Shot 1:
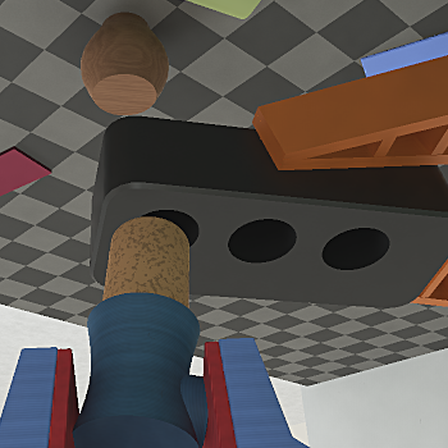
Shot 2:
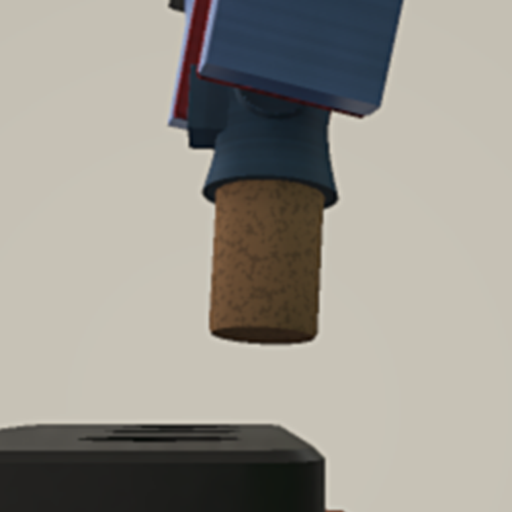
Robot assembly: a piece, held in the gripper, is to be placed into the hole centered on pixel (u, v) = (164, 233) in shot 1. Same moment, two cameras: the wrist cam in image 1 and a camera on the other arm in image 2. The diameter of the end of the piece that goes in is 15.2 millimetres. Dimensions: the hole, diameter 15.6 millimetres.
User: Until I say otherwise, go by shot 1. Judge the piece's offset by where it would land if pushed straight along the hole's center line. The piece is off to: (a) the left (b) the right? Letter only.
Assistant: a
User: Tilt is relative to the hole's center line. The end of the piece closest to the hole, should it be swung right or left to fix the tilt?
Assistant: It should be swung left.
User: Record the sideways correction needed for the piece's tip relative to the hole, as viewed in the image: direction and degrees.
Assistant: Left, 6°
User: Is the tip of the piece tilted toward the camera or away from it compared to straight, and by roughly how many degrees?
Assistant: Away from the camera, 5°
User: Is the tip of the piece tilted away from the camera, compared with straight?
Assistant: Yes
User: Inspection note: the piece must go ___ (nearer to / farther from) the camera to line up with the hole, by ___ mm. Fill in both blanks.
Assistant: Farther from, 12.0 mm
